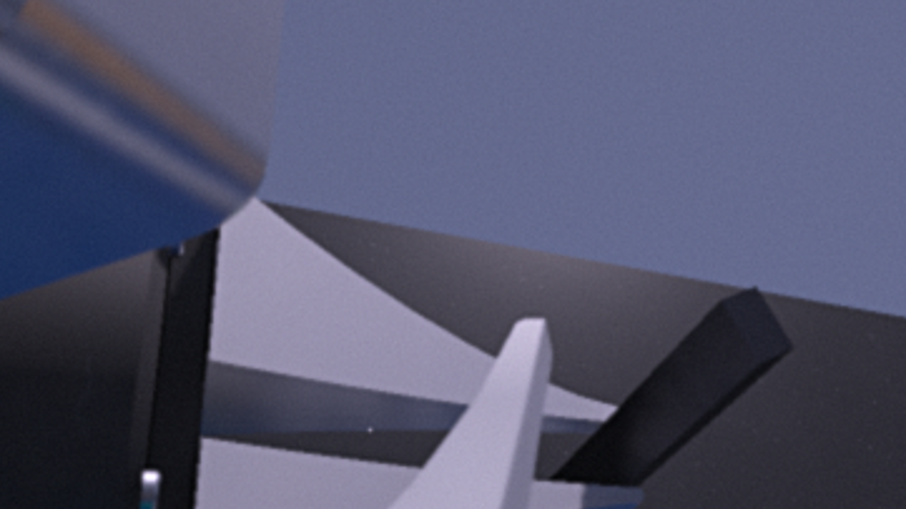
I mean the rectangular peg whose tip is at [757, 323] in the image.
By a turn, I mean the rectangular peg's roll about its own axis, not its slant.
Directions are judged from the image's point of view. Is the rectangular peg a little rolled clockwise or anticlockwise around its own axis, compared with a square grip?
Anticlockwise
